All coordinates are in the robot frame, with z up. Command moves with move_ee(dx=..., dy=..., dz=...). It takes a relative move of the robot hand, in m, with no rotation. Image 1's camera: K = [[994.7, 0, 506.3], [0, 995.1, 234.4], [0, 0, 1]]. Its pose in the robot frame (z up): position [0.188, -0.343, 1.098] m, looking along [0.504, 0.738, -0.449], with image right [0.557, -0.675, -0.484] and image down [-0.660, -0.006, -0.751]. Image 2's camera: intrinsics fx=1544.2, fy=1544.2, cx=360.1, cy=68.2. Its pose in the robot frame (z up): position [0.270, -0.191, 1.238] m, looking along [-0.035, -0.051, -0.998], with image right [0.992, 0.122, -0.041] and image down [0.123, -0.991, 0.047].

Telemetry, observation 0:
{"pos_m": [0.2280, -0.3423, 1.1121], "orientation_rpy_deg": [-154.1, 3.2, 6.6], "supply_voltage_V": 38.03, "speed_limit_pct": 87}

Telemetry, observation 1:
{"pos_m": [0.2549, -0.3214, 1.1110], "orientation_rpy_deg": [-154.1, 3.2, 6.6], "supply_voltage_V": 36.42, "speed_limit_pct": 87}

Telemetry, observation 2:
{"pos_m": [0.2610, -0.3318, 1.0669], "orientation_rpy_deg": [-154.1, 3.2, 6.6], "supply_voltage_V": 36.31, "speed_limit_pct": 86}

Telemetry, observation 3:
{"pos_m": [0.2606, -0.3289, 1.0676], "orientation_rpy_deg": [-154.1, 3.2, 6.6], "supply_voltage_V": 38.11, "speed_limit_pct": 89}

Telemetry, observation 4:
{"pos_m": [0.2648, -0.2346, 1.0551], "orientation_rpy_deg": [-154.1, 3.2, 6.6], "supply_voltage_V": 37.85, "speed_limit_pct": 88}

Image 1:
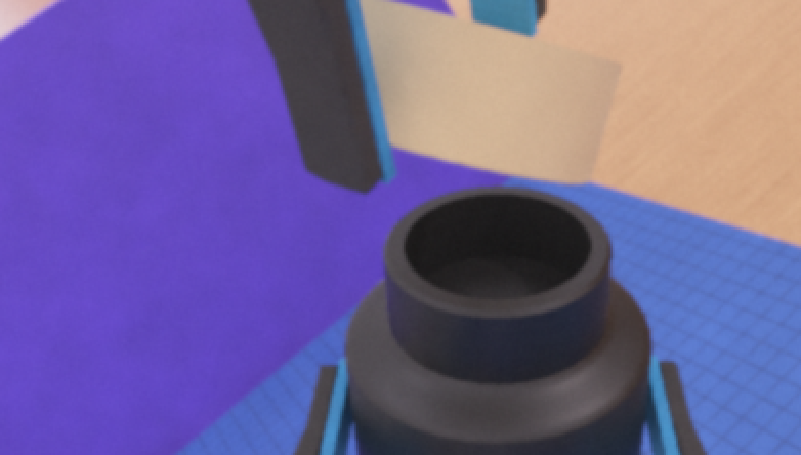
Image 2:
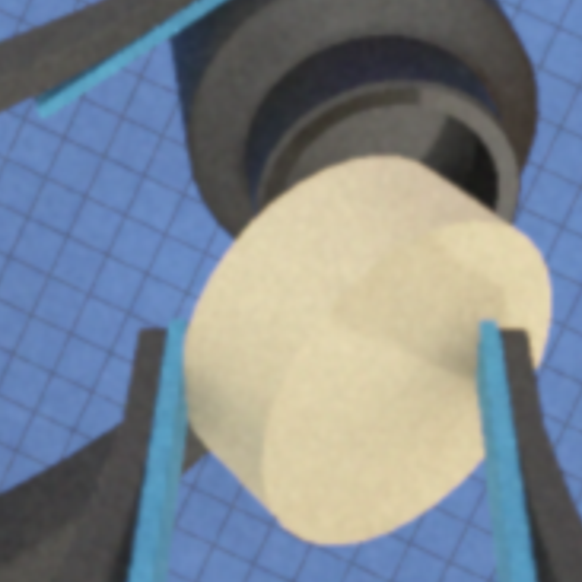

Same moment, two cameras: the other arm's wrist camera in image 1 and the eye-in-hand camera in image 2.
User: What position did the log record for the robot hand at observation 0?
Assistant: [0.2280, -0.3423, 1.1121]
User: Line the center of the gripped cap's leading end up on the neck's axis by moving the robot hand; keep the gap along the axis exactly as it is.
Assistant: move_ee(dx=0.0125, dy=0.0015, dz=-0.0031)
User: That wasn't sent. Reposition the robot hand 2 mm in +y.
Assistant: move_ee(dx=0.0000, dy=0.0020, dz=0.0000)
